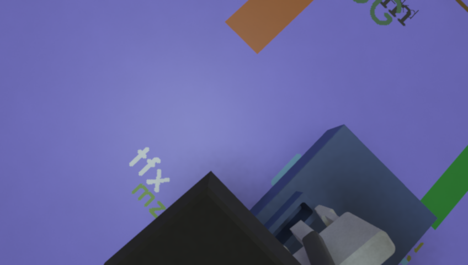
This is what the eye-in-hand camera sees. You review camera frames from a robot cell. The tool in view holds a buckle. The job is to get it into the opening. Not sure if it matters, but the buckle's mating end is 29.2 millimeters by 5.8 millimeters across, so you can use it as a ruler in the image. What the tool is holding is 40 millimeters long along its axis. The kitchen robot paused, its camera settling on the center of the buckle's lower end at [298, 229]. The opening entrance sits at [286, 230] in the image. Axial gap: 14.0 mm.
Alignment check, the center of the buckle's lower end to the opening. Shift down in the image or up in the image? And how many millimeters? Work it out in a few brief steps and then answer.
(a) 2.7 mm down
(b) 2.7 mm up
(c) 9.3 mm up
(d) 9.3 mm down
Leading end at [298, 229], opening at [286, 230]
Gap along the axis ≈ 14.0 mm
Pushed straight in, it lands at [290, 224]
Its miss has a component of 6.2 px up in the image
Scale that way ≈ 2.27 px/mm
Offset = 6.2 / 2.27 = 2.7 mm
So: a
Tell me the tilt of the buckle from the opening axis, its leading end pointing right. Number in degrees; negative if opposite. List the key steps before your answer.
Leading end at [298, 229]
30 mm back along its center line: [333, 260]
If it were straight, that would be at [324, 244]
The difference has a component of 9.5 px right
At about 3.01 px/mm, that's 9.5 / 3.01 = 3.2 mm
Its back end leans asin(3.2 / 30) = 6° that way, so its leading end points left
So: -6
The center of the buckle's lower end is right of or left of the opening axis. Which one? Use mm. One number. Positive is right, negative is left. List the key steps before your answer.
Leading end at [298, 229], opening at [286, 230]
Gap along the axis ≈ 14.0 mm
Pushed straight in, it lands at [290, 224]
Its miss has a component of 4.2 px right
Scale that way ≈ 2.18 px/mm
Offset = 4.2 / 2.18 = 1.9 mm
So: 1.9
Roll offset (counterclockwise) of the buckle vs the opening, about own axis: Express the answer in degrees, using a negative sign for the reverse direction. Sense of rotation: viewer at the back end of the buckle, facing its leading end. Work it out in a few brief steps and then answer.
Across its leading end, its midline runs from [273, 249] to [323, 209]
Matched to the opening, that would run from [276, 252] to [320, 206]
So it's rolled about 8° clockwise
So: -8
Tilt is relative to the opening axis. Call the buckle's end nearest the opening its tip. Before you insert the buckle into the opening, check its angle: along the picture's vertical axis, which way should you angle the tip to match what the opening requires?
Down
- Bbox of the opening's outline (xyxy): [257, 200, 314, 261]
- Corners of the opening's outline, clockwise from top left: [303, 200], [314, 211], [268, 261], [257, 249]
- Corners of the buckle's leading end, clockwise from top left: [269, 244], [319, 204], [326, 215], [277, 255]
